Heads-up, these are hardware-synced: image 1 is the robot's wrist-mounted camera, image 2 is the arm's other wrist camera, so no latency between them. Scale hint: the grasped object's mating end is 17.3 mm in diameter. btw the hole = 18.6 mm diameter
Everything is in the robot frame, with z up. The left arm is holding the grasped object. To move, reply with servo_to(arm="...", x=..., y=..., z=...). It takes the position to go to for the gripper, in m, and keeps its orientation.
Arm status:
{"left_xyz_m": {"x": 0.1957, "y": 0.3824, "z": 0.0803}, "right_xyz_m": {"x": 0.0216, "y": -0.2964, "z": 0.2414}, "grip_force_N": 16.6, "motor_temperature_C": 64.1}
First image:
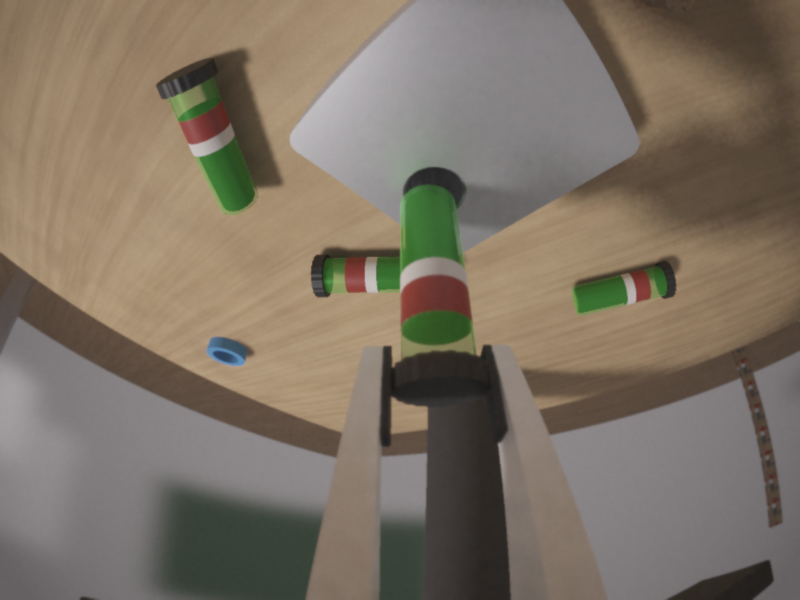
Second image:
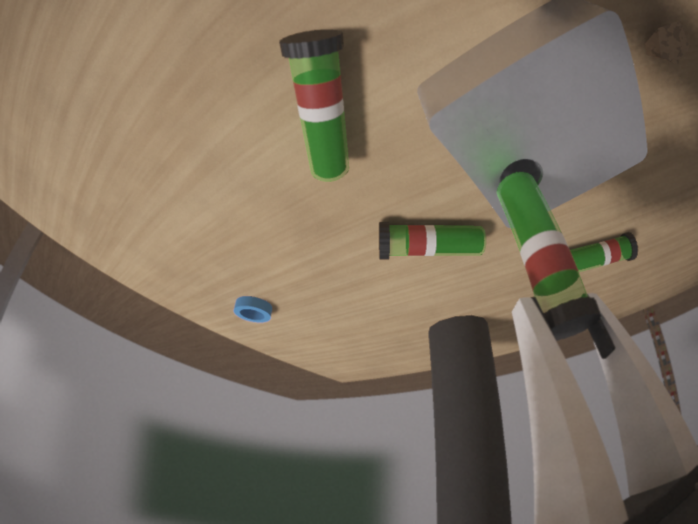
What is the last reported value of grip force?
16.6 N
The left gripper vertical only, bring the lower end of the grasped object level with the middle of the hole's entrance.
servo_to(arm="left", x=0.1957, y=0.3824, z=0.0789)
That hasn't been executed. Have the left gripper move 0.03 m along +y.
servo_to(arm="left", x=0.1957, y=0.4124, z=0.0803)
